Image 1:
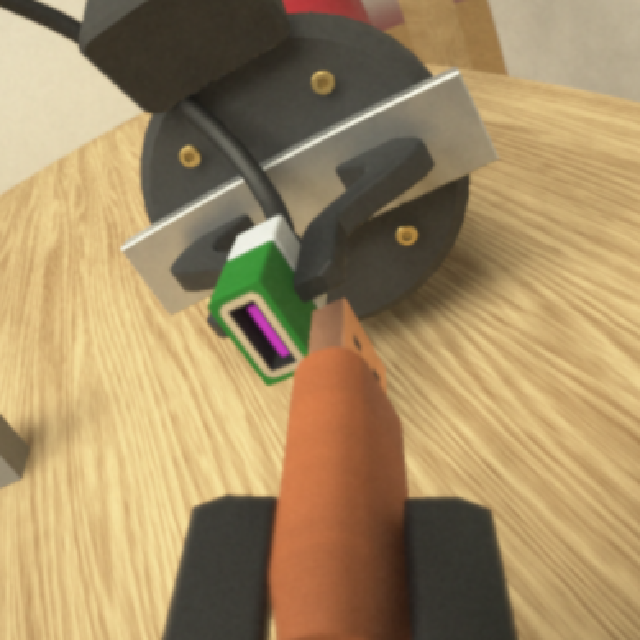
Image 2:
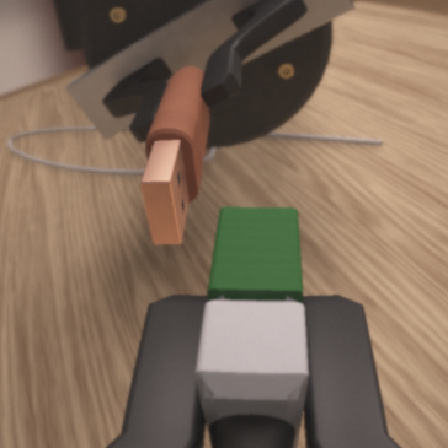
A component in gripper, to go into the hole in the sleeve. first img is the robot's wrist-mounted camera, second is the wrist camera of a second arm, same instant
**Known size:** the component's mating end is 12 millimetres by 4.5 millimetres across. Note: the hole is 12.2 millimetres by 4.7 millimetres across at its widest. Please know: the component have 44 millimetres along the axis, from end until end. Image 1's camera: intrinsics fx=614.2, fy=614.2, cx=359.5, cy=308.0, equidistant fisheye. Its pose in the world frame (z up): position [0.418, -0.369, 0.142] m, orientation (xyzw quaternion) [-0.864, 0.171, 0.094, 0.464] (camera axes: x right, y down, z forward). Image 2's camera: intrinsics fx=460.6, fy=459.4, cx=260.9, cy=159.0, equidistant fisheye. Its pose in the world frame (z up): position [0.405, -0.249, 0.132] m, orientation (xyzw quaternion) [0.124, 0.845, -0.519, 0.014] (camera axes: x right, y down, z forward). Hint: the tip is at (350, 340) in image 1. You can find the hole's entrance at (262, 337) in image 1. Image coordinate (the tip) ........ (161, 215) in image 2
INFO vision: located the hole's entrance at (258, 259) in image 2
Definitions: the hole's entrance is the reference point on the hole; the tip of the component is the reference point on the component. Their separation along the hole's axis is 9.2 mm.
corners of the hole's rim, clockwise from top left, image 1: (226, 311), (253, 299), (298, 361), (271, 372)
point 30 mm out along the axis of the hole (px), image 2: (263, 144)
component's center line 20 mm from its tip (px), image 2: (178, 146)
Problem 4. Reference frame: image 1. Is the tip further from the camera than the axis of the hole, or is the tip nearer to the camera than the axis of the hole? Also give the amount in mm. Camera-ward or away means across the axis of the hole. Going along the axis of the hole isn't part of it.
9 mm nearer
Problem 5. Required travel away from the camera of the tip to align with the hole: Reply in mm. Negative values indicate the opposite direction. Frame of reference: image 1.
9
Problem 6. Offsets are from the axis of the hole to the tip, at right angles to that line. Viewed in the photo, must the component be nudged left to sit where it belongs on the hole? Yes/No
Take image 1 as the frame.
Yes
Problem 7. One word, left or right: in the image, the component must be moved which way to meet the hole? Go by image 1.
left
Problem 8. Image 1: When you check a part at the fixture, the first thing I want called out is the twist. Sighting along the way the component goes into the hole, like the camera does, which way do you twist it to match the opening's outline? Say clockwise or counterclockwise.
counterclockwise
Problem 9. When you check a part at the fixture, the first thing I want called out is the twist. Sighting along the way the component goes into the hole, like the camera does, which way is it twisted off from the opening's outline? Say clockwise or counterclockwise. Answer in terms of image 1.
clockwise
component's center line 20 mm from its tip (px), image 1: (349, 450)
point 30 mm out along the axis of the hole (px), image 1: (222, 495)
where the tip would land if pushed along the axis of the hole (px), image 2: (148, 258)
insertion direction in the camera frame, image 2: [-0.02, 0.52, -0.85]
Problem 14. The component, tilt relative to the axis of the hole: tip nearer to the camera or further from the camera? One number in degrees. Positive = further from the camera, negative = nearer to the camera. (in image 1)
2
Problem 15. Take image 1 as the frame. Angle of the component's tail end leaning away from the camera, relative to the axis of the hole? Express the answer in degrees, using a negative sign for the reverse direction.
-2
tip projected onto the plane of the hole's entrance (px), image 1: (352, 301)
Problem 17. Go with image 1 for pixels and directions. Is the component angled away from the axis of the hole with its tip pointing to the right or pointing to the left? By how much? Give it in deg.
2 deg left
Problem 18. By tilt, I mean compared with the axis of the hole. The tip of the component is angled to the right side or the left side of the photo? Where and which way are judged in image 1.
It is angled to the left side.
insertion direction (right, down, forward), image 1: [0.03, -0.54, 0.84]
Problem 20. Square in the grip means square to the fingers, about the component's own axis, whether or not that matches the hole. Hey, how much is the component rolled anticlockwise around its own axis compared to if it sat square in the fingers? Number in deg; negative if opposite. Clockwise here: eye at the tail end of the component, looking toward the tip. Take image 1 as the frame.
27
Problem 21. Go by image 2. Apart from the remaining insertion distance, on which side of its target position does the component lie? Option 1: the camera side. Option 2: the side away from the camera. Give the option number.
2
